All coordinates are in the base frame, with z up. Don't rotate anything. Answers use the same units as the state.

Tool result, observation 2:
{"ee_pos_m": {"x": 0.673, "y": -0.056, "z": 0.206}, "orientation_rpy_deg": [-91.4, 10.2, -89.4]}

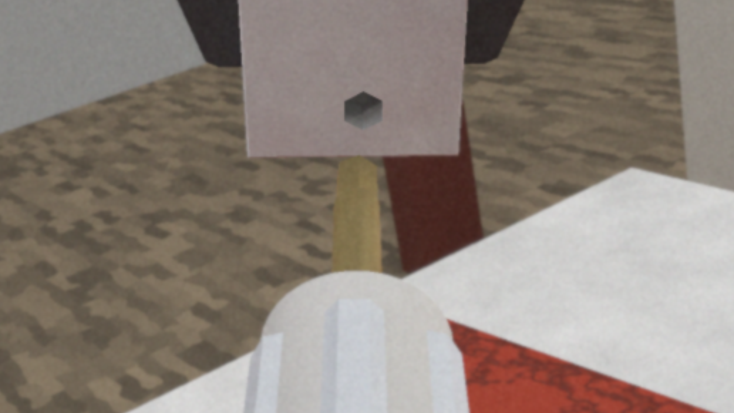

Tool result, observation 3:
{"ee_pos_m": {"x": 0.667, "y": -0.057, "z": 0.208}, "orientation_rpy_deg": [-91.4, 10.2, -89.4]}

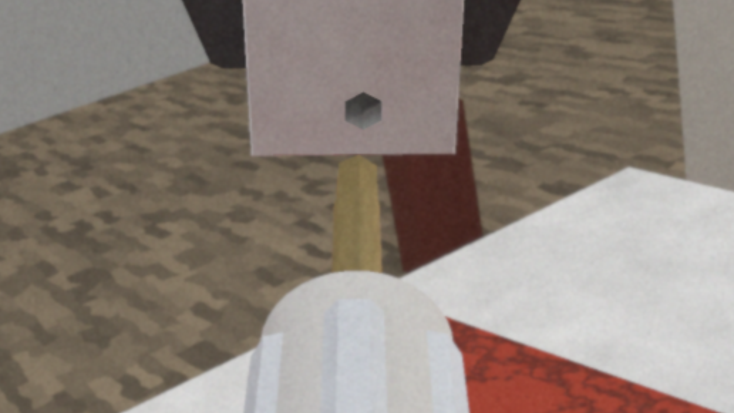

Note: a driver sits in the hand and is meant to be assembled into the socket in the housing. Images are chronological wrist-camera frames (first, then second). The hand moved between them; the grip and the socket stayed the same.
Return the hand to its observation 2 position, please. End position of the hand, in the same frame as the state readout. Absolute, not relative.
{"x": 0.673, "y": -0.056, "z": 0.206}
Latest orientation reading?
[-91.4, 10.2, -89.4]
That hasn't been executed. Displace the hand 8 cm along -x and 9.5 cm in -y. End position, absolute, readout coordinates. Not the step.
{"x": 0.587, "y": -0.152, "z": 0.208}
